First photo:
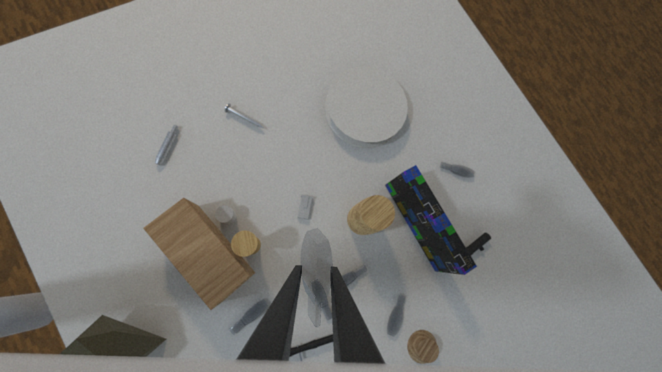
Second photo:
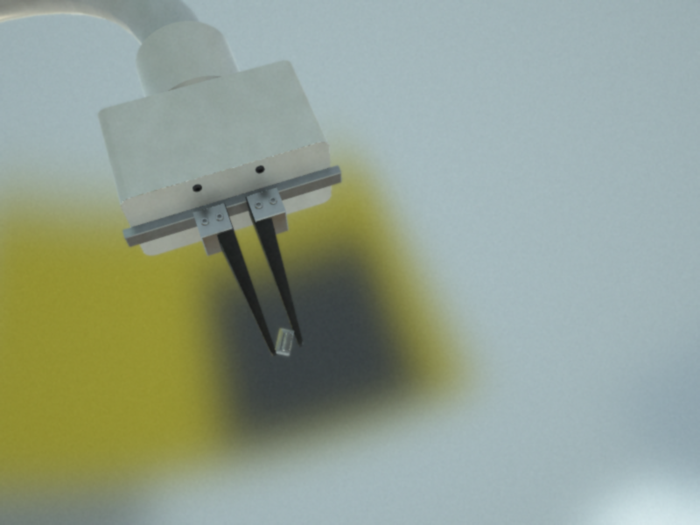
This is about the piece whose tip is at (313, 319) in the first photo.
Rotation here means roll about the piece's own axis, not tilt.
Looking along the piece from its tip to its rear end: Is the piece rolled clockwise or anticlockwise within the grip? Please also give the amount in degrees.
31 degrees clockwise
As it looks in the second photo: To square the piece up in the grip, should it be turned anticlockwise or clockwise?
anticlockwise
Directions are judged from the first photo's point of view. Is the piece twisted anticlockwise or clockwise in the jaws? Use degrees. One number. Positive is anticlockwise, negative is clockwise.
31
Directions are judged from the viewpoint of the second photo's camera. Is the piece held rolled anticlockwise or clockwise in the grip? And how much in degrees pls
31 degrees clockwise
